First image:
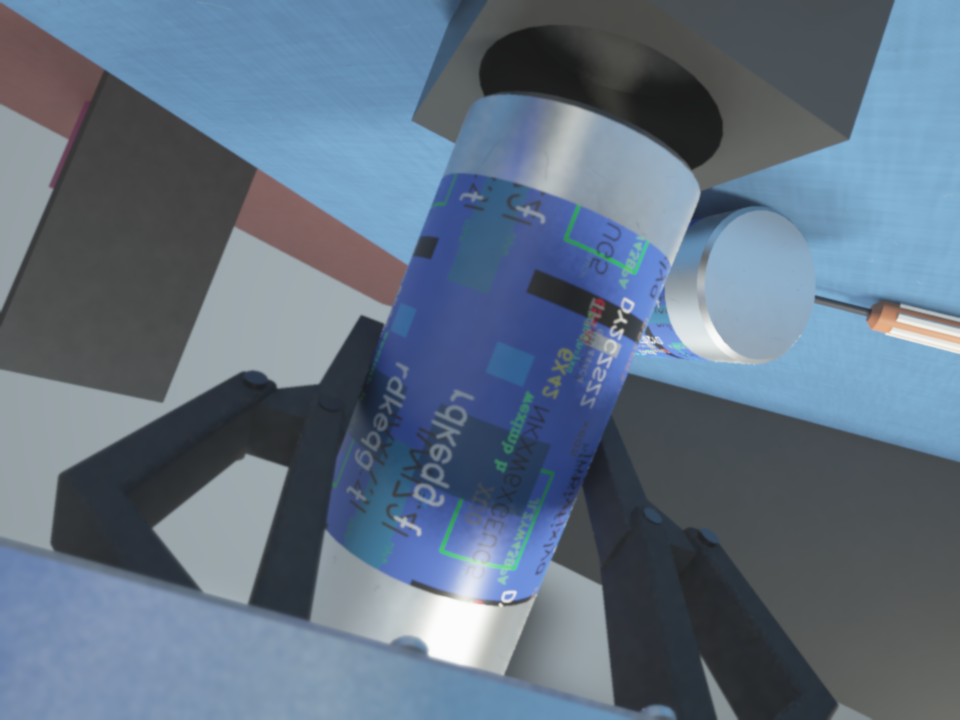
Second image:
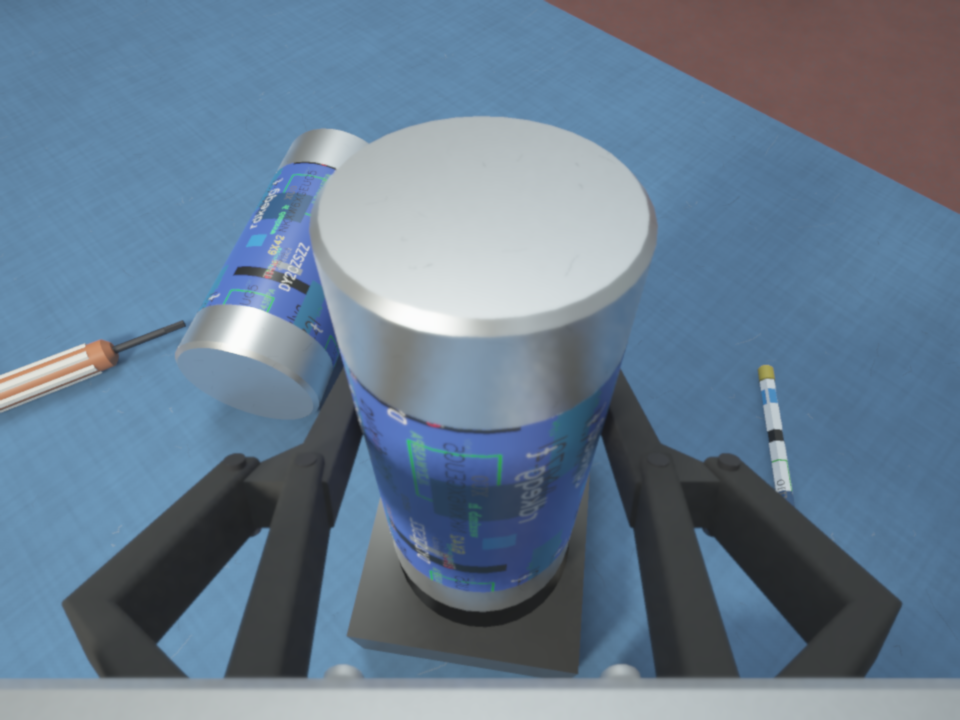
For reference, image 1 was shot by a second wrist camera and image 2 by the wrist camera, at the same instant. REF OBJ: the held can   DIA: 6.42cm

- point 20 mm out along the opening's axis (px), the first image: [570, 184]
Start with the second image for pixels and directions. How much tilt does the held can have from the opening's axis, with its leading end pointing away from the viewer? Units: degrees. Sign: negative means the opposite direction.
-7
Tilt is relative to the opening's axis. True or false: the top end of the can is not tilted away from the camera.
False
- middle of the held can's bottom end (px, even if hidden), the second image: [480, 522]
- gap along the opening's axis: 10.4 mm
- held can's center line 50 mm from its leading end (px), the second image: [481, 451]
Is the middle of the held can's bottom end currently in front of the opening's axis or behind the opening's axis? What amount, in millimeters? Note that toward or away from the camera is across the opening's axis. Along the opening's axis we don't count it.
behind, 1.4 mm
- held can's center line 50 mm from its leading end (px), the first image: [513, 329]
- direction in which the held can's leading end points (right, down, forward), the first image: [0.37, -0.93, -0.05]
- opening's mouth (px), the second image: [483, 534]
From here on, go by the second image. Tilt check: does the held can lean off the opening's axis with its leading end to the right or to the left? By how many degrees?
0°
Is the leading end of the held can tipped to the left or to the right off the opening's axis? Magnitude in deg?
0°
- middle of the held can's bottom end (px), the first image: [583, 154]
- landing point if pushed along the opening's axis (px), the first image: [595, 118]
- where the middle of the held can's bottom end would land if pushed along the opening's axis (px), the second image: [480, 530]
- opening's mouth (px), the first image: [595, 114]
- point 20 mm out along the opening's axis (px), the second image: [483, 518]
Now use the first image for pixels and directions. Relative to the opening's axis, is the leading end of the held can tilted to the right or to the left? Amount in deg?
right, 2°
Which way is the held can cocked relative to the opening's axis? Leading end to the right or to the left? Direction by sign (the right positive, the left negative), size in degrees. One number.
2
